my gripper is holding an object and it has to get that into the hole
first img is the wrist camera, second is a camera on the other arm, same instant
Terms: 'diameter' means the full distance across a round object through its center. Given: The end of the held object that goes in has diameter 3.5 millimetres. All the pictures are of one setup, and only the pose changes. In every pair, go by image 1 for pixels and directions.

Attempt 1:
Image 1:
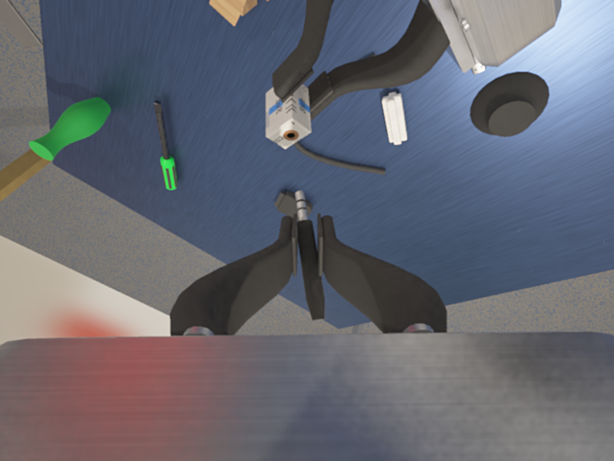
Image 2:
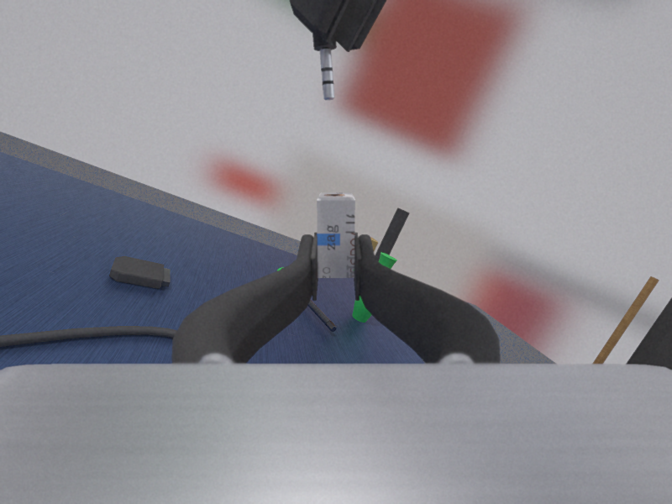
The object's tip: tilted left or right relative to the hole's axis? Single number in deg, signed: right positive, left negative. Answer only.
-5

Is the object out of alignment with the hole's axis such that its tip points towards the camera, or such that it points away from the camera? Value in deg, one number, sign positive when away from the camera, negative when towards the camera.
-1

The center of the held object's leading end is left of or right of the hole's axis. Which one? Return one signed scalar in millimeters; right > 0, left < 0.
2.6

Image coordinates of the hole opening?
[290, 135]

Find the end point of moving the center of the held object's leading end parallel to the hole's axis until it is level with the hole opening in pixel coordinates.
[296, 134]

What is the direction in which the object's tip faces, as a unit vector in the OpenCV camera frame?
[-0.14, -0.92, 0.36]

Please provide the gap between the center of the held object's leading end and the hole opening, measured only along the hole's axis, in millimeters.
29.6 mm

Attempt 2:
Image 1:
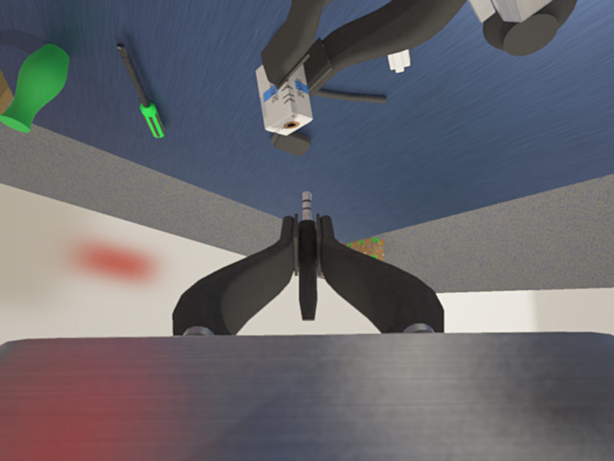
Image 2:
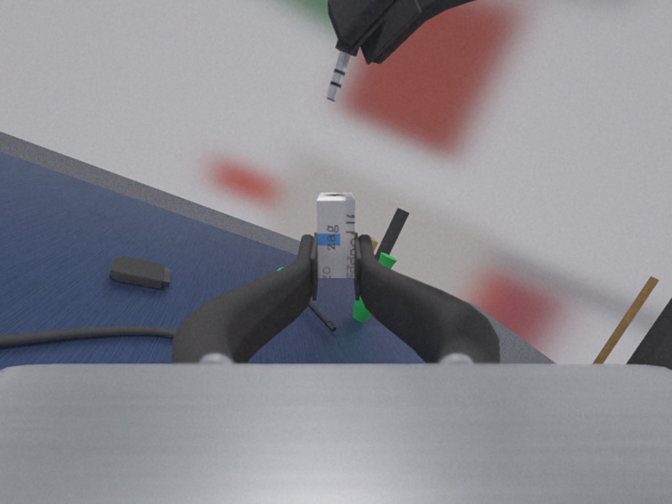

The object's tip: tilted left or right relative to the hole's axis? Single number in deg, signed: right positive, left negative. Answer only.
8

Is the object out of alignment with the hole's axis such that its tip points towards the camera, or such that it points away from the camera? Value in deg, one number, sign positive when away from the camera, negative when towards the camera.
19

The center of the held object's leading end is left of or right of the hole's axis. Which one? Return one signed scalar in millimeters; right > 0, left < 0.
1.6

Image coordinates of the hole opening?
[291, 125]

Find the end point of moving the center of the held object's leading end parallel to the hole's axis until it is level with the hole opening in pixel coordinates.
[295, 124]

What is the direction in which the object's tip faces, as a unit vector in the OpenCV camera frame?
[-0.01, -0.92, 0.40]

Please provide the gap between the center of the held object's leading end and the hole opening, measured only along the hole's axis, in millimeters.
29.5 mm

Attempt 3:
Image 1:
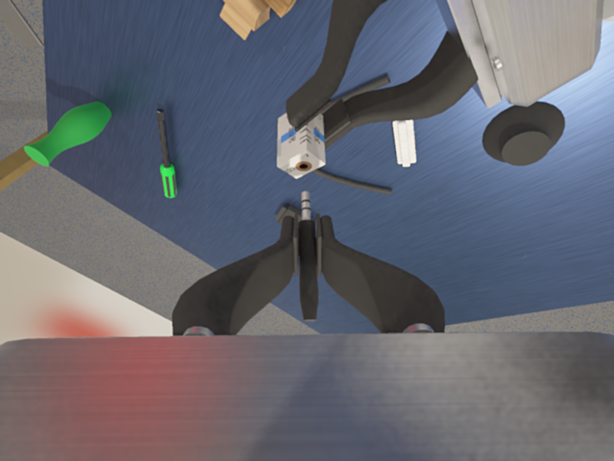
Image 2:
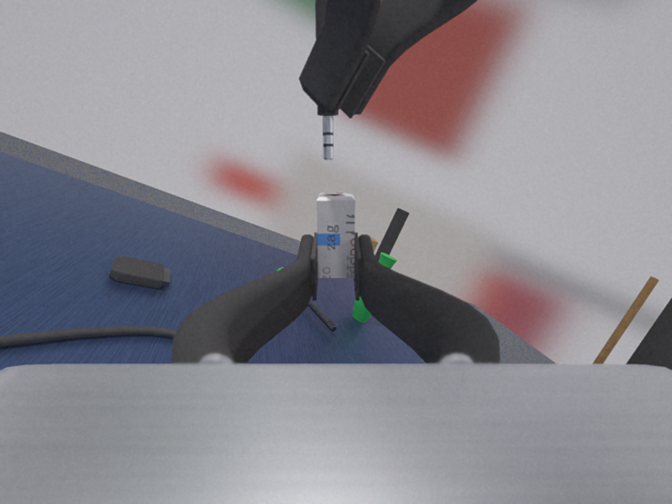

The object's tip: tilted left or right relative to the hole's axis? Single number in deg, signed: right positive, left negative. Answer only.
-1

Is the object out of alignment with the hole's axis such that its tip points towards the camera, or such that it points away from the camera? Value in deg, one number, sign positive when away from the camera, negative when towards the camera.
0

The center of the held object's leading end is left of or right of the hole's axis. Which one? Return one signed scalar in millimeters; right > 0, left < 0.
0.7

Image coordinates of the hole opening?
[303, 166]

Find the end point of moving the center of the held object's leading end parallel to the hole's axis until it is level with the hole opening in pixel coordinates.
[305, 169]

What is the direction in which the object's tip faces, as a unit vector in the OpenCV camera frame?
[-0.03, -0.92, 0.40]

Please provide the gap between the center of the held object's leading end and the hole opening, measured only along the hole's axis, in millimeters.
11.5 mm

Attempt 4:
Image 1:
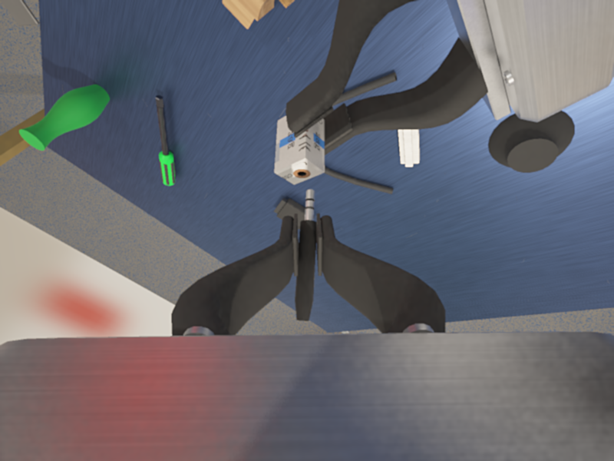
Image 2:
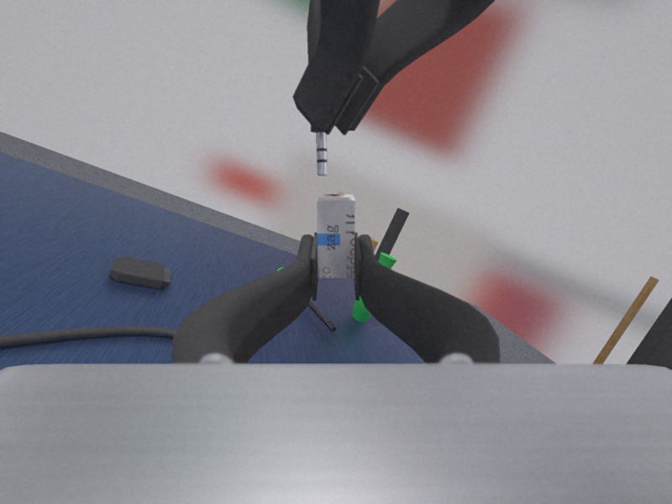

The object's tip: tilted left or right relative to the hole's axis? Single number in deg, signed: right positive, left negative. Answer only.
2

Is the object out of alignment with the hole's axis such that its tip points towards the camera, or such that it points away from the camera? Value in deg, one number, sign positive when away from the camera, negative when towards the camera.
-4

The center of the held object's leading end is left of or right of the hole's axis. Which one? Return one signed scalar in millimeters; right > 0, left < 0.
3.8

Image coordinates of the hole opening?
[301, 173]

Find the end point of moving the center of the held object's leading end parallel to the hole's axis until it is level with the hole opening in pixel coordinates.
[311, 176]

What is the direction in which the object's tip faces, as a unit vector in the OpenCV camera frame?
[0.06, -0.95, 0.30]

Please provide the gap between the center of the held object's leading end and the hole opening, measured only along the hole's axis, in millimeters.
6.5 mm
